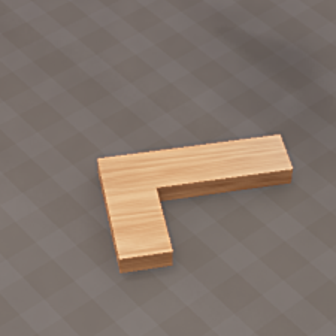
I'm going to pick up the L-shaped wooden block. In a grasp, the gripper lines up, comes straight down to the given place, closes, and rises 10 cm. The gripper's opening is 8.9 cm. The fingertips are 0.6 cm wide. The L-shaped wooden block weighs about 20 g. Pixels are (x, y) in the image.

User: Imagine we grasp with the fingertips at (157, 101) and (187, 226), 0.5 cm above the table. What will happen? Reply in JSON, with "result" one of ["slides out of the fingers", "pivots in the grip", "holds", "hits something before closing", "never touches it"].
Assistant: {"result": "holds"}
